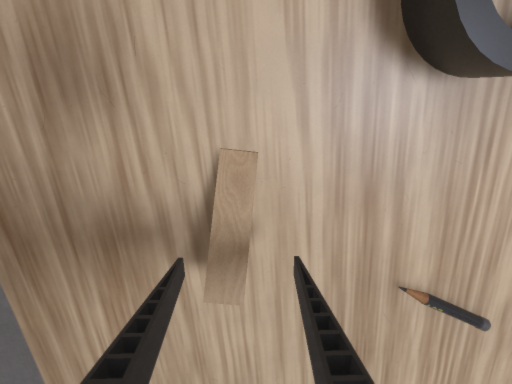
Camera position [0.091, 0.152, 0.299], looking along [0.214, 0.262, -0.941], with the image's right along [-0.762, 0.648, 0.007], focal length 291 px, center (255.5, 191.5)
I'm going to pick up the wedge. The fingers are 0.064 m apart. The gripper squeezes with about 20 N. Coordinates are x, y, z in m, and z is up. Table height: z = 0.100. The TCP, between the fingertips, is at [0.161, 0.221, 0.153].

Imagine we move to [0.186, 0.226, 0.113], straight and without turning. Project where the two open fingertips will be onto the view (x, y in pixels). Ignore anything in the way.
[177, 258] and [264, 257]

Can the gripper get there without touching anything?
Yes
